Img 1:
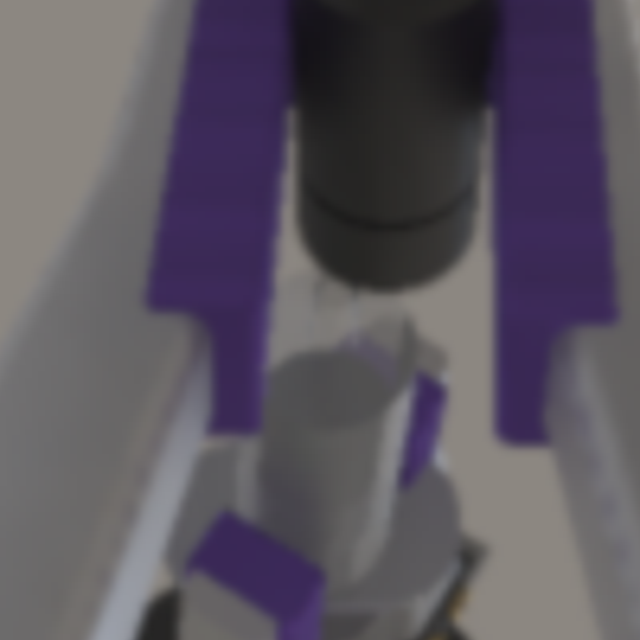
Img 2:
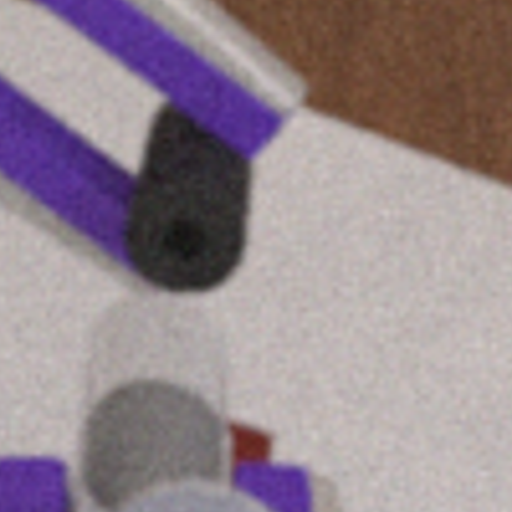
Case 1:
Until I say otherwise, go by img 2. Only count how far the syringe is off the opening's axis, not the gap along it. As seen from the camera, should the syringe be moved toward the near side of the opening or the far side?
near

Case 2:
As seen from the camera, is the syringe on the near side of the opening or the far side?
far

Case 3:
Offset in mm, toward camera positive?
-4 mm

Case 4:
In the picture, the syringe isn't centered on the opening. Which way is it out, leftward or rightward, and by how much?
Leftward, 2 mm

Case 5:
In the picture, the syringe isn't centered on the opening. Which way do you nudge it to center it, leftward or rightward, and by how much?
Rightward, 2 mm

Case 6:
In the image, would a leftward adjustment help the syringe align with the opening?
No

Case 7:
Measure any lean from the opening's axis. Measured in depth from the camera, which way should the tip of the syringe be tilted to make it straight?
Away from the camera

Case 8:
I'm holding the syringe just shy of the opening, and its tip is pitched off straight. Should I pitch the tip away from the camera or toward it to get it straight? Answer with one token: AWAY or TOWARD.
AWAY

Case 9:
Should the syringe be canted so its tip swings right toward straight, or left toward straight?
Right

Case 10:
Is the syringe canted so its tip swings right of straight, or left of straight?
Left

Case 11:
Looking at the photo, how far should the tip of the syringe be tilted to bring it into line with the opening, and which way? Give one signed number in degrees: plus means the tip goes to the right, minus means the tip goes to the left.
4°
